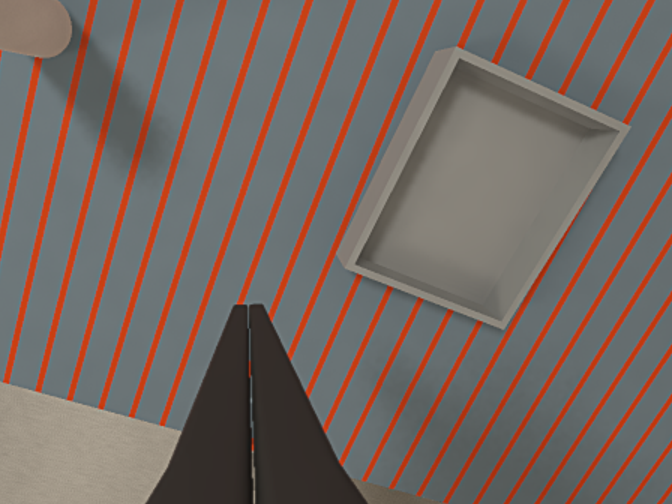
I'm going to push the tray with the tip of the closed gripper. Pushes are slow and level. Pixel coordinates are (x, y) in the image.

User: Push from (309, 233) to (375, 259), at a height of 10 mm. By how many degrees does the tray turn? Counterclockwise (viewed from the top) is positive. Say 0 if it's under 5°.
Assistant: 13
